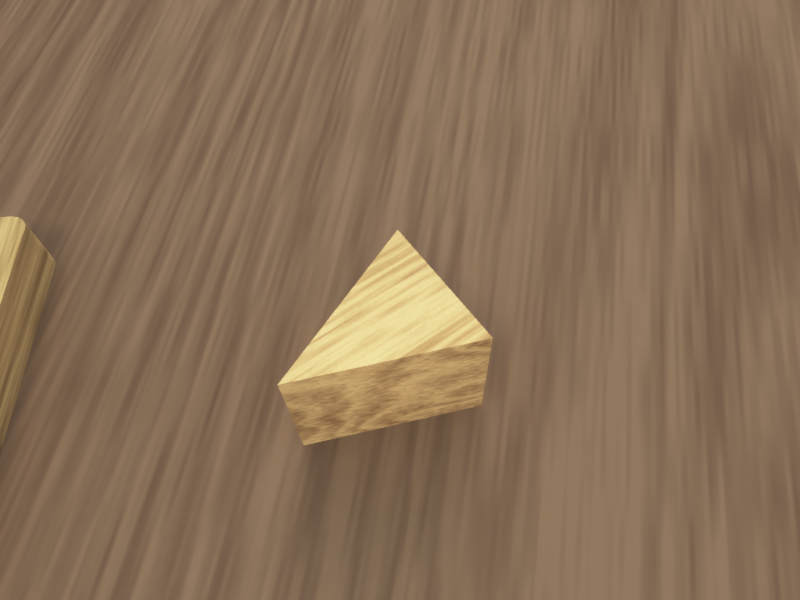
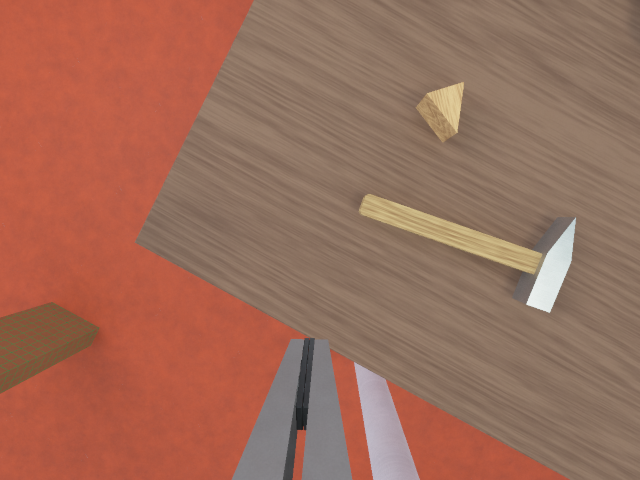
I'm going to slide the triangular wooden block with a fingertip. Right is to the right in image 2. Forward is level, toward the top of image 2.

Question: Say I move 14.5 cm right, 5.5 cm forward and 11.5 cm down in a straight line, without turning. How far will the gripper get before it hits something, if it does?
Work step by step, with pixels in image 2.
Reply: Path of the gripper's tip: (309, 347) to (488, 230)
Height above the table: 17.4 cm to 5.9 cm
Nothing is in the way.
Answer: All the way
